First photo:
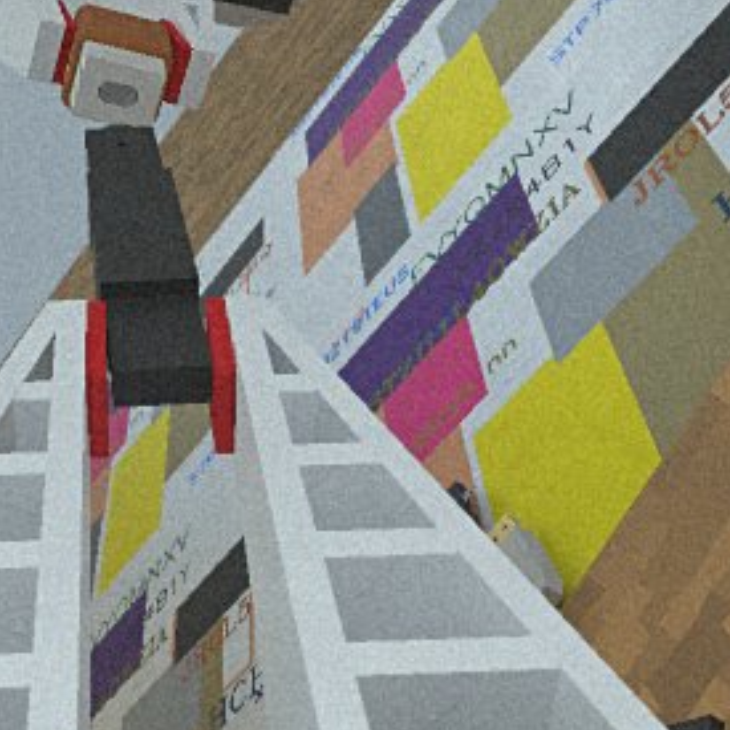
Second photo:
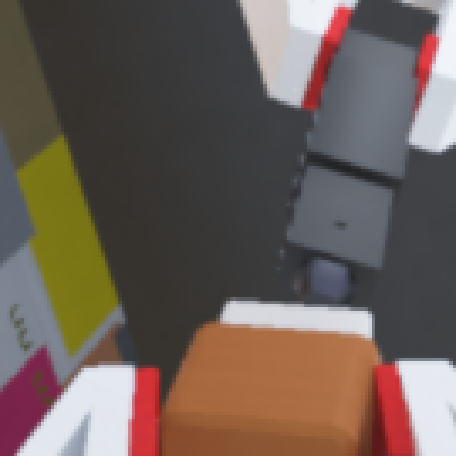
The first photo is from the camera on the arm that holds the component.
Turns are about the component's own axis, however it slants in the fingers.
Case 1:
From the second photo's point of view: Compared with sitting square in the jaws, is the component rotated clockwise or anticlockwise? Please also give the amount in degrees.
0°
